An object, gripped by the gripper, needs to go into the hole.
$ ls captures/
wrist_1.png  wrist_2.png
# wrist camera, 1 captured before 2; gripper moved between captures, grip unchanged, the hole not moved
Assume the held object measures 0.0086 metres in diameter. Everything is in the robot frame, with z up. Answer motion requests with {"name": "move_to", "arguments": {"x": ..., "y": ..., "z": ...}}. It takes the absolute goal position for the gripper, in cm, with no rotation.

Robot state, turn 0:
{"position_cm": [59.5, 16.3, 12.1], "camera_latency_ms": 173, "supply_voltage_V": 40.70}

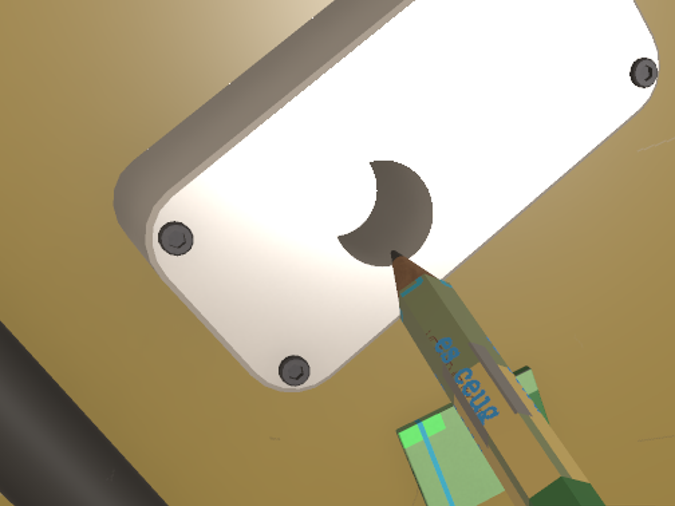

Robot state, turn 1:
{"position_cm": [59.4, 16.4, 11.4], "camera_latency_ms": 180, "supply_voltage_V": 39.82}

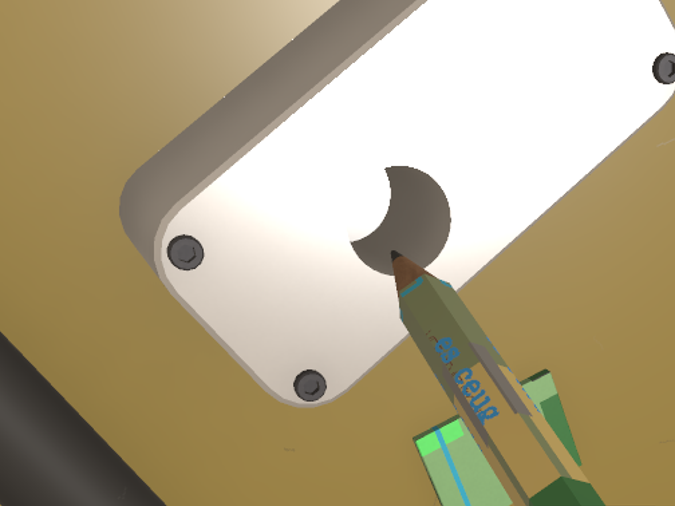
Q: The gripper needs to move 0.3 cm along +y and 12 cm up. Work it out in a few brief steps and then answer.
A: Now at [59.4, 16.4, 11.4]
Move by [0.0, 0.3, 12.0]
x: 59.4 + 0.0 = 59.4
y: 16.4 + 0.3 = 16.7
z: 11.4 + 12.0 = 23.4
Answer: {"name": "move_to", "arguments": {"x": 59.4, "y": 16.7, "z": 23.4}}

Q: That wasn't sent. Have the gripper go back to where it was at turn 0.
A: {"name": "move_to", "arguments": {"x": 59.5, "y": 16.3, "z": 12.1}}

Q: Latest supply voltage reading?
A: 39.82 V
